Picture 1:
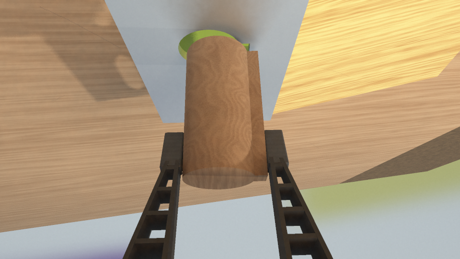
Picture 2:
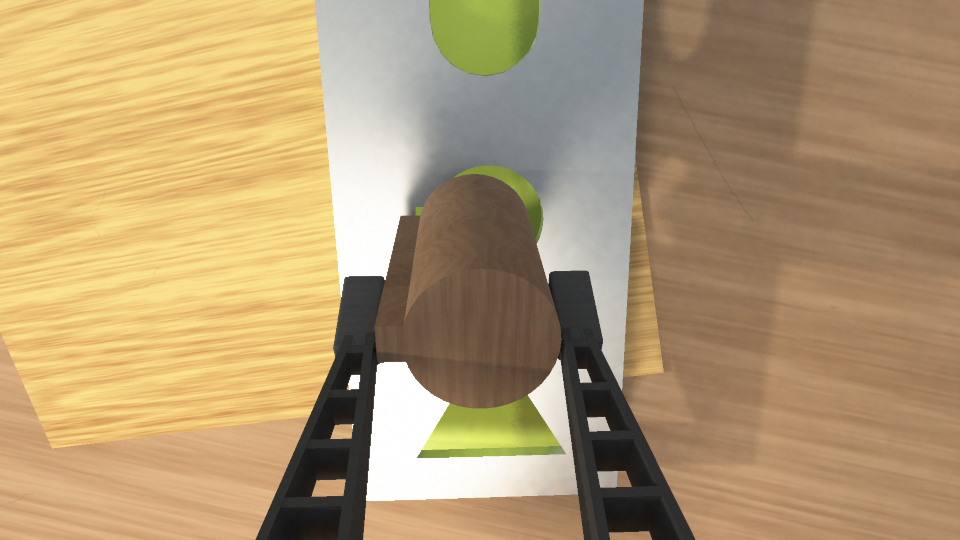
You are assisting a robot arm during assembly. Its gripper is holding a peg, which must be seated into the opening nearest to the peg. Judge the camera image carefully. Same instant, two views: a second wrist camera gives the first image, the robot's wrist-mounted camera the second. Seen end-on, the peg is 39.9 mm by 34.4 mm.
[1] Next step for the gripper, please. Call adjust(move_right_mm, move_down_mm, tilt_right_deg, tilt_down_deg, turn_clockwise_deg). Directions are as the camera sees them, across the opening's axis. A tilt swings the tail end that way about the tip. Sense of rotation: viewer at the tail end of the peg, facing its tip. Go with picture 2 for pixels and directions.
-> adjust(4.5, -0.8, 0, -5, 0)
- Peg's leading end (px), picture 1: (217, 56)
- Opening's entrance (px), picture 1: (209, 49)
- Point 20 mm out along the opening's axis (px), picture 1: (209, 80)
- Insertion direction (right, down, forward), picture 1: [-0.03, -0.93, 0.35]
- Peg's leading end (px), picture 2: (474, 227)
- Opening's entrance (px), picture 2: (488, 220)
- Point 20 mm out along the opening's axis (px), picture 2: (490, 237)
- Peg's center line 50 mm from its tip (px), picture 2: (478, 297)
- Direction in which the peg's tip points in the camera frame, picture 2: [-0.03, -0.40, 0.91]
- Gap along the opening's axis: 5.4 mm
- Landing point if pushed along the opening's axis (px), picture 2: (473, 223)
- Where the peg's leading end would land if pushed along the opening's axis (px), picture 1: (217, 48)
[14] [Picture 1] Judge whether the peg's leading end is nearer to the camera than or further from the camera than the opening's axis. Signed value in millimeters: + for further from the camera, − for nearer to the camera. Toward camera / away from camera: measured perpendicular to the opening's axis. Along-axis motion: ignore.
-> -0.9
